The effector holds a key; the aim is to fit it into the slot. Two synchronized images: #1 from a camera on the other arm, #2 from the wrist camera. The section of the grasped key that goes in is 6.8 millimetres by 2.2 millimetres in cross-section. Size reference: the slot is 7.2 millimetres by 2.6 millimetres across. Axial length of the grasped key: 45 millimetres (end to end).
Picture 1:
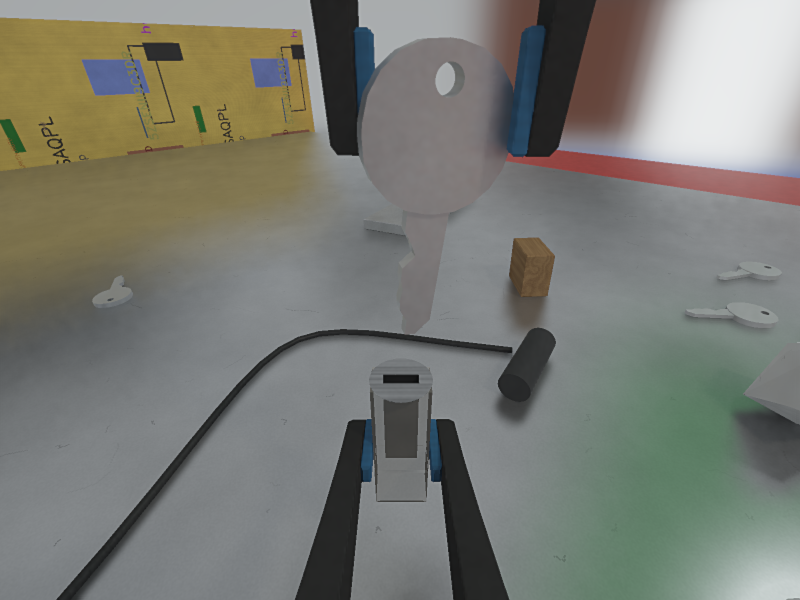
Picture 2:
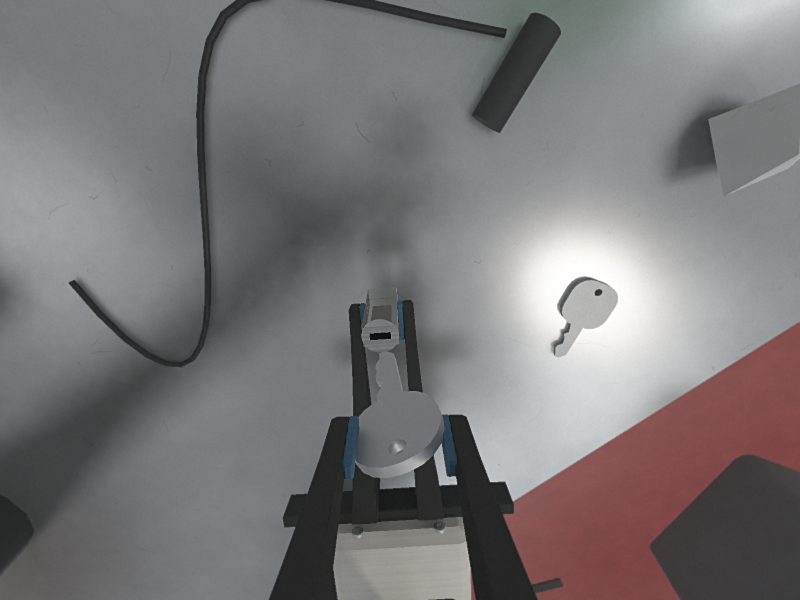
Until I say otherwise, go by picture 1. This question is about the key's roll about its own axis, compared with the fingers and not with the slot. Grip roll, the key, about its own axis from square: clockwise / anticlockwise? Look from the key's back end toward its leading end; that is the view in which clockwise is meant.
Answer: Anticlockwise
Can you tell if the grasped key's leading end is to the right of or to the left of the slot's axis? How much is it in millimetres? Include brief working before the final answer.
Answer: Leading end at (408, 330), slot at (401, 379)
Gap along the axis ≈ 12.1 mm
Pushed straight in, it lands at (407, 379)
Its miss has a component of 6.7 px to the right
Scale that way ≈ 4.98 px/mm
Offset = 6.7 / 4.98 = 1.3 mm
Answer: Right, 1.3 mm
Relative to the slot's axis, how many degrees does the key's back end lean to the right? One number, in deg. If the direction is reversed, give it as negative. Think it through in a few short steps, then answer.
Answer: Leading end at (408, 330)
30 mm back along its center line: (433, 161)
If it were straight, that would be at (409, 160)
The difference has a component of 23.7 px to the right
At about 6.94 px/mm, that's 23.7 / 6.94 = 3.4 mm
Its back end leans asin(3.4 / 30) = 7° that way, so its leading end points to the left
Answer: 7
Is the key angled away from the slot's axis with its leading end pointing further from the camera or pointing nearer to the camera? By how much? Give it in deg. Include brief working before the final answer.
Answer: If it were straight, the key would be seen about 55° from end-on
It's seen about 55° from end-on
Its back end leans 55 - 55 = 0°
Answer: 0°
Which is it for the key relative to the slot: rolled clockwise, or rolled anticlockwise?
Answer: Anticlockwise
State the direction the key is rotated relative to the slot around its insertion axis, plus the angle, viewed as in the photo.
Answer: counterclockwise, 16°
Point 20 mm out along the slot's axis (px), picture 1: (400, 292)
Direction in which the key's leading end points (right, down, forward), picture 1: [-0.11, 0.85, 0.51]
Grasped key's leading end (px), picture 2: (383, 355)
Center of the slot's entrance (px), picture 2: (380, 336)
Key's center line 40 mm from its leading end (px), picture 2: (399, 450)
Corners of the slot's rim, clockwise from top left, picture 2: (369, 333), (390, 332), (391, 338), (370, 340)
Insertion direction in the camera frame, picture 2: [-0.01, -0.39, 0.92]
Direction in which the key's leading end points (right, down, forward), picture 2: [-0.13, -0.38, 0.92]
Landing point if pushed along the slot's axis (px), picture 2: (384, 336)
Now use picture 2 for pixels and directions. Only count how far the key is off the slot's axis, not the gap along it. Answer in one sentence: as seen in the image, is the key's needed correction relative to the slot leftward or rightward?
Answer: Its needed correction is leftward.
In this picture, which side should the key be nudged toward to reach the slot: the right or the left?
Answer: It should be nudged toward the left.
